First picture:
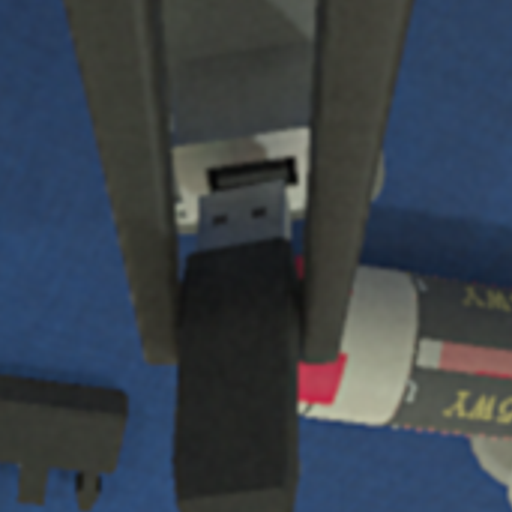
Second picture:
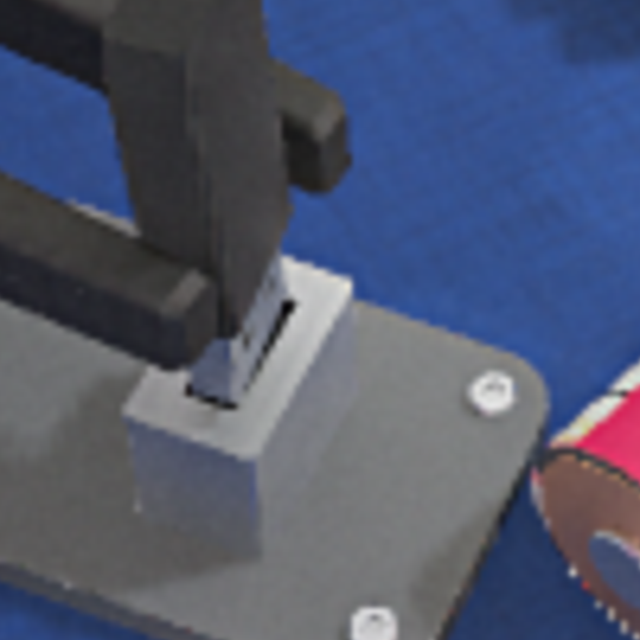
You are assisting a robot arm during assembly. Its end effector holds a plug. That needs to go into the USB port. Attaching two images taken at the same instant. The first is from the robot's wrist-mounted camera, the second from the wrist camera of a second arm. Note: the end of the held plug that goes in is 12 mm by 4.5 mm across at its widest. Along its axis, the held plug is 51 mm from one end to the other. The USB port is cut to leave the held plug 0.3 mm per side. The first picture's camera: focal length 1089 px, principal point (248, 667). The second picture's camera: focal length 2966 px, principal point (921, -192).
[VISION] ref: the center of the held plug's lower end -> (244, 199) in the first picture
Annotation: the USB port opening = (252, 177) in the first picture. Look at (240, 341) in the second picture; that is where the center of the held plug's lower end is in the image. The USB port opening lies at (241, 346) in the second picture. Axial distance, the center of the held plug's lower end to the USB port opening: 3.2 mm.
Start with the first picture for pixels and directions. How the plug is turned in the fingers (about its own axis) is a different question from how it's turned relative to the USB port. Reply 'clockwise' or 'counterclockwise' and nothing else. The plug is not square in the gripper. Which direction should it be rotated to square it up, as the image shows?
clockwise
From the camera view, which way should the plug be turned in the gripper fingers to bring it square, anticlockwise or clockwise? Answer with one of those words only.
clockwise
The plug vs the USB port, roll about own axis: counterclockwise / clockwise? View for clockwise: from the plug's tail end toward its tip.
counterclockwise
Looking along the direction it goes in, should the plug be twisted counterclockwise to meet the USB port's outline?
No.
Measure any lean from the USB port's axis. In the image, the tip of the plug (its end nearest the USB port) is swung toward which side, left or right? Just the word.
right
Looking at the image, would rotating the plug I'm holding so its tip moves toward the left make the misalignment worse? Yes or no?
No
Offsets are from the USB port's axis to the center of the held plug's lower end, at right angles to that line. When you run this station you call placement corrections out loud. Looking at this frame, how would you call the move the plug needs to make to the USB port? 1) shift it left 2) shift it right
2
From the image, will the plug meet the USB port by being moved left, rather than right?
No
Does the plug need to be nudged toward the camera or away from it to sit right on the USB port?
Toward it
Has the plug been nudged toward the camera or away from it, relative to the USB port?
Away from it
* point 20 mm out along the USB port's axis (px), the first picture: (258, 286)
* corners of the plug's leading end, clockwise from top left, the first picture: (197, 194), (283, 177), (290, 205), (206, 220)
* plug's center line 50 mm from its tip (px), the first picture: (235, 503)
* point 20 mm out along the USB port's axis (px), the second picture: (228, 213)
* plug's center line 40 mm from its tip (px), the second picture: (189, 69)
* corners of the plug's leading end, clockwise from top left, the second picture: (240, 279), (288, 290), (239, 404), (190, 393)
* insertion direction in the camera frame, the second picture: [-0.11, 0.69, 0.71]
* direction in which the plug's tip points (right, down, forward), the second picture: [-0.07, 0.66, 0.74]
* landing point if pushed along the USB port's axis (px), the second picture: (242, 361)
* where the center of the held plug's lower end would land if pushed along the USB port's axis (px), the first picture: (243, 183)
